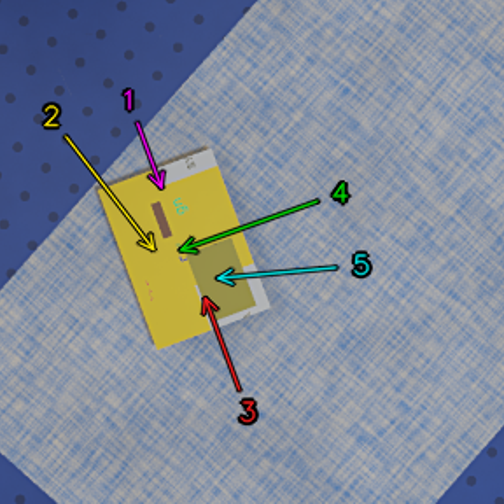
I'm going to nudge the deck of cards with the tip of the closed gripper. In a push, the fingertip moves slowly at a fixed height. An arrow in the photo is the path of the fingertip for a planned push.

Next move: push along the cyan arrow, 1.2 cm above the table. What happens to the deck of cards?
It slides, and turns clockwise by about 30° (seen from above).
